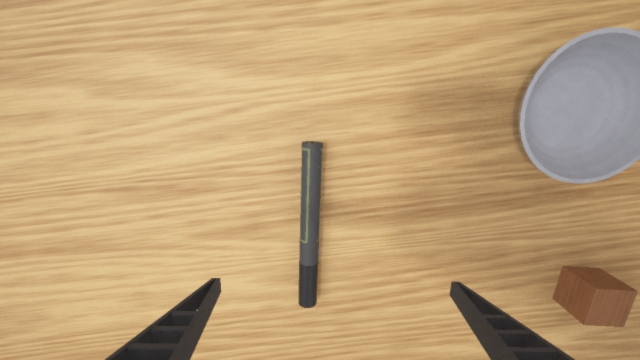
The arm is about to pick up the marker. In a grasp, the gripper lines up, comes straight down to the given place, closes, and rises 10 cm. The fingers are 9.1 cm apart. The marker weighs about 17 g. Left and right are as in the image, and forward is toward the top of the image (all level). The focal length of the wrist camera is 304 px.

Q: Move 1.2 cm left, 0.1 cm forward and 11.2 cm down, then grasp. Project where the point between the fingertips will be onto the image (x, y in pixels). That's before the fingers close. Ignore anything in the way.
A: (310, 196)

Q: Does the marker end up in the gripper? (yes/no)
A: no

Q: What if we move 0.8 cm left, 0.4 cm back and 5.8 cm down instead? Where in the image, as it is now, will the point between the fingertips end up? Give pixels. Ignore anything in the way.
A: (316, 233)

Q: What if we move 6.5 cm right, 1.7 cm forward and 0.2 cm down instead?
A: (503, 244)
